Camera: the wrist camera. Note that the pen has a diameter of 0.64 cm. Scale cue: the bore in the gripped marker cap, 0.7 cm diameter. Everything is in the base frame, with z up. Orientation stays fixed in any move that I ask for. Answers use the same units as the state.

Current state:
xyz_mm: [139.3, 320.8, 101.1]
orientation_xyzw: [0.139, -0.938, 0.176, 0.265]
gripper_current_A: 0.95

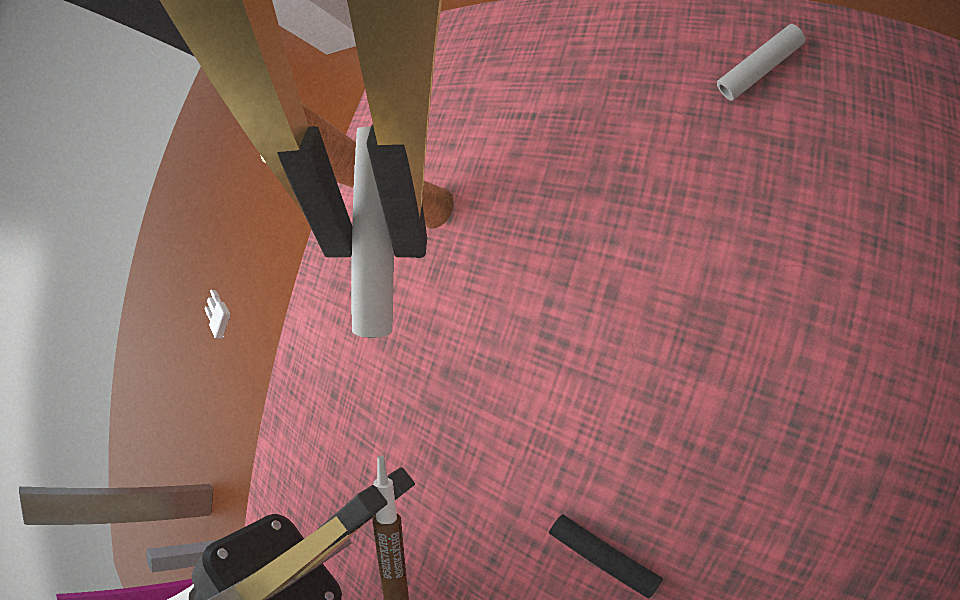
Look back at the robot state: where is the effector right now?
[139.3, 320.8, 101.1]
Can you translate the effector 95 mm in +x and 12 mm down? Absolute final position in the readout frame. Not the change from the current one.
[234.3, 320.8, 89.1]
